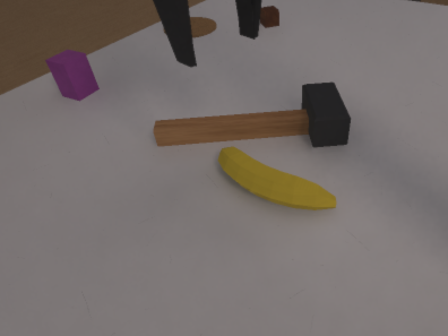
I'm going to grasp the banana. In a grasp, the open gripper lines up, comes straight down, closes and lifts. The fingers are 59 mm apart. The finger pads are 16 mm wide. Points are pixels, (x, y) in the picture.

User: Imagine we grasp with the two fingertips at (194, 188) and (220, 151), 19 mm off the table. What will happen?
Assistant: A finger hits the banana on the way in.
